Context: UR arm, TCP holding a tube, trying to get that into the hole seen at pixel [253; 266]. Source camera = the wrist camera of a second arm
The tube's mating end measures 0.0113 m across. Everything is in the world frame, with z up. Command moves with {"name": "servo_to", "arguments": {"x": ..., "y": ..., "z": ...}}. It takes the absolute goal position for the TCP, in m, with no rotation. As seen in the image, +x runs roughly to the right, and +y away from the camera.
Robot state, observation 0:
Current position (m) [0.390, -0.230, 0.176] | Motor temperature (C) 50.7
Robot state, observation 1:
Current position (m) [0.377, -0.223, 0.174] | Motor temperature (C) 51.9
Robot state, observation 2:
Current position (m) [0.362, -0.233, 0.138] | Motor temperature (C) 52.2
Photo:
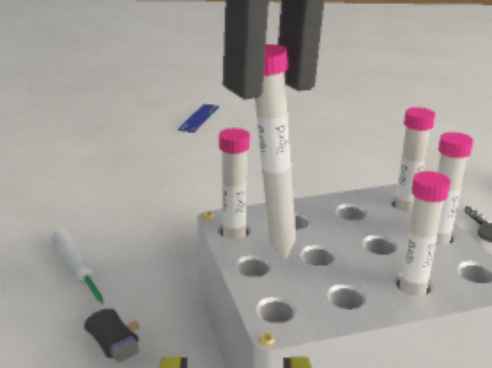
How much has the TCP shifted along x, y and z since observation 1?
[-0.015, -0.010, -0.036]
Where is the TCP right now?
[0.362, -0.233, 0.138]
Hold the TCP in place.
{"name": "servo_to", "arguments": {"x": 0.362, "y": -0.233, "z": 0.138}}
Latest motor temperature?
52.2 C
